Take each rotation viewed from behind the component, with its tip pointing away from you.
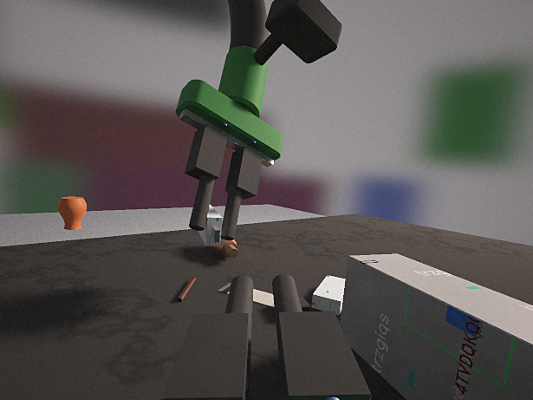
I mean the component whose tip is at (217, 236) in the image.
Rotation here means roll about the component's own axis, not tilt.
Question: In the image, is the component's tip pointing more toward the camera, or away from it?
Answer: toward
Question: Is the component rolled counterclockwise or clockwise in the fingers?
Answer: clockwise
